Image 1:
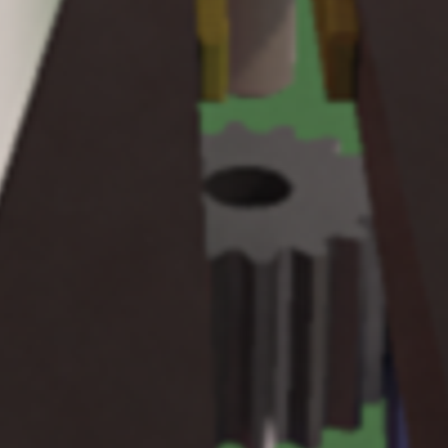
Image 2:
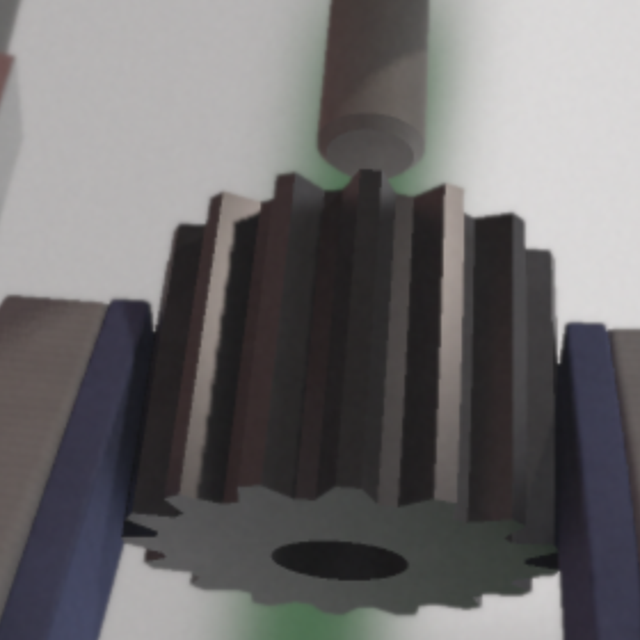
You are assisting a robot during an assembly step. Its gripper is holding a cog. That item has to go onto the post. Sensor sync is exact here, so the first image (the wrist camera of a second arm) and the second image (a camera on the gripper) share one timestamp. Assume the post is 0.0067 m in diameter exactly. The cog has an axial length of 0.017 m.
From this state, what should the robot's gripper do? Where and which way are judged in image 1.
It's lined up and straight, so guide it straight on.

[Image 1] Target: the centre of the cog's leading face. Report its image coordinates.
x=247, y=186

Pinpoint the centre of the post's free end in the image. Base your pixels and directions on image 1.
x=249, y=83

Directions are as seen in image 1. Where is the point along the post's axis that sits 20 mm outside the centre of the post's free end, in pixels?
x=245, y=314

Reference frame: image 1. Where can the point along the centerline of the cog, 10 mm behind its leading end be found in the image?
x=246, y=300

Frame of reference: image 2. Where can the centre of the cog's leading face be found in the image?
x=361, y=280

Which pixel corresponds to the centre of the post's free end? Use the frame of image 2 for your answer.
x=370, y=155

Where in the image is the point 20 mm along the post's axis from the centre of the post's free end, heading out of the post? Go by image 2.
x=347, y=465

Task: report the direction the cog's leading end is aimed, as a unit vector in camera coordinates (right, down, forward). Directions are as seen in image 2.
[0.09, -0.78, 0.61]

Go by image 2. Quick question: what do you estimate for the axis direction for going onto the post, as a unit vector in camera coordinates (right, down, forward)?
[0.09, -0.78, 0.61]

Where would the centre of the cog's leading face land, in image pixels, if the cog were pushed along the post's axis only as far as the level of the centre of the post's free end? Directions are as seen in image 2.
x=370, y=155

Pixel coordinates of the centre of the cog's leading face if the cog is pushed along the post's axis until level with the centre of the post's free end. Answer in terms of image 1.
x=249, y=83

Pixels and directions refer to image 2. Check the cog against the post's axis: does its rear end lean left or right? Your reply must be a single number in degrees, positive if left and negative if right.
0
